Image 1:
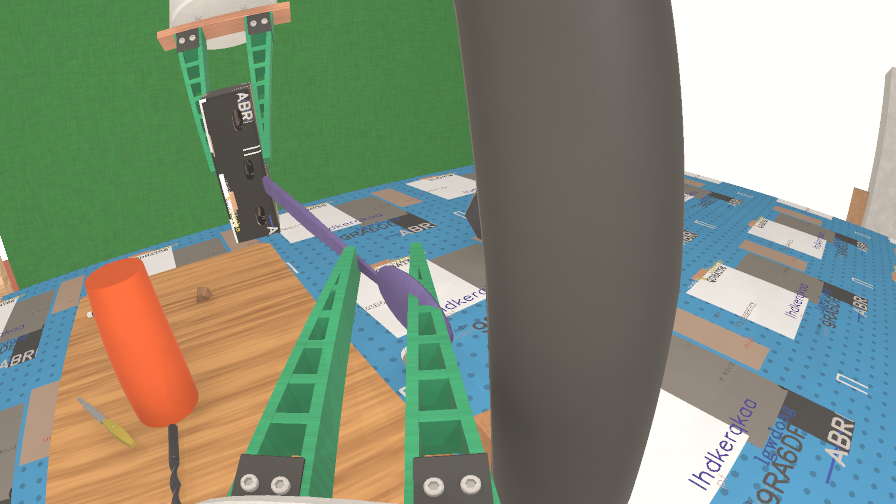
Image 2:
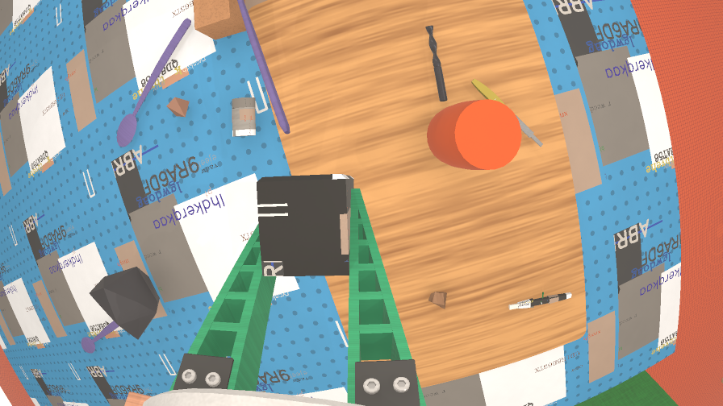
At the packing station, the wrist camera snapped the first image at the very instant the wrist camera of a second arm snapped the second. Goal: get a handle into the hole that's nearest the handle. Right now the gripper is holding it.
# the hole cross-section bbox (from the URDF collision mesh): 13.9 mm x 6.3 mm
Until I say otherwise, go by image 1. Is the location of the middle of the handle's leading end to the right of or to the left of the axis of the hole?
right

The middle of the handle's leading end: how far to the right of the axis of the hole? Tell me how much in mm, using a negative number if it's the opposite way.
10.4

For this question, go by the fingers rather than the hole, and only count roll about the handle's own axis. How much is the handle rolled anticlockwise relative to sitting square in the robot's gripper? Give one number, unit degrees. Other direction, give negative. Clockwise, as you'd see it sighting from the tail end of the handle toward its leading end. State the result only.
-2

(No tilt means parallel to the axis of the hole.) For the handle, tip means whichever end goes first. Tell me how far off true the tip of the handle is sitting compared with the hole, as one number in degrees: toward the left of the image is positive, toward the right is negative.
20°

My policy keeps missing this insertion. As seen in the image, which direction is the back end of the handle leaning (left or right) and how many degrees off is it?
Right, 20 degrees

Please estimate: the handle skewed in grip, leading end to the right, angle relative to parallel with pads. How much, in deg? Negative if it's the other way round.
-39

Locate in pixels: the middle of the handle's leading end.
x=264, y=182

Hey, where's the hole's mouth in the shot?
x=249, y=169

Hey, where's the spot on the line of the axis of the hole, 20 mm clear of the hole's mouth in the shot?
x=247, y=180

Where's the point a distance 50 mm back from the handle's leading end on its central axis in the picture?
x=298, y=211

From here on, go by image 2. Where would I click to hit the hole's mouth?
x=306, y=176

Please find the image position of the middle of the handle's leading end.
x=287, y=132

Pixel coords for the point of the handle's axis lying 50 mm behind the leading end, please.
x=258, y=52

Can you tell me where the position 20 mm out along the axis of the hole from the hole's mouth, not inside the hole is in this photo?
x=305, y=136

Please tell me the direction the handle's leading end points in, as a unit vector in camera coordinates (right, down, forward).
[0.37, 0.93, 0.00]

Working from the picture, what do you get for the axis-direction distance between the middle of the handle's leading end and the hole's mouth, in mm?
23.0 mm

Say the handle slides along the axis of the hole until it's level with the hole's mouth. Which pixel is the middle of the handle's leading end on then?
x=288, y=177

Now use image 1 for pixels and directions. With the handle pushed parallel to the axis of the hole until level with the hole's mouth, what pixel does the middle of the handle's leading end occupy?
x=264, y=170
